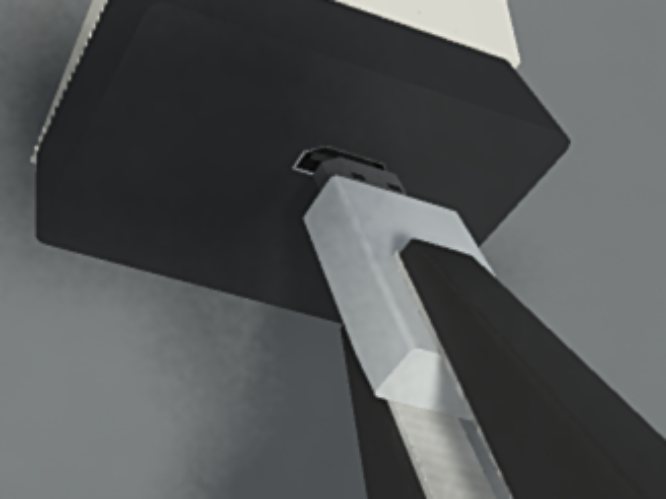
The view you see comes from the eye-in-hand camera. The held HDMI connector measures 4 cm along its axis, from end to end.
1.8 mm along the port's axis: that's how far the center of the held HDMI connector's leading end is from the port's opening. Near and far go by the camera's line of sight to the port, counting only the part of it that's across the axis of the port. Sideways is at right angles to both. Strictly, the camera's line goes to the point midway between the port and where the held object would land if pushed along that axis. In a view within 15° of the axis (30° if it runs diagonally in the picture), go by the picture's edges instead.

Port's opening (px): [345, 167]
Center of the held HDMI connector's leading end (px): [359, 175]
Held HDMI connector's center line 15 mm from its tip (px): [393, 242]
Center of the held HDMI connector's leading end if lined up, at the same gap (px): [348, 175]
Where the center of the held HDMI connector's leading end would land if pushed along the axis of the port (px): [356, 167]
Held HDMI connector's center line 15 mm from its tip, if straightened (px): [391, 245]
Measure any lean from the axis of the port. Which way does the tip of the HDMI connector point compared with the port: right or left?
Left
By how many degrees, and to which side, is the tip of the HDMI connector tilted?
2° to the left
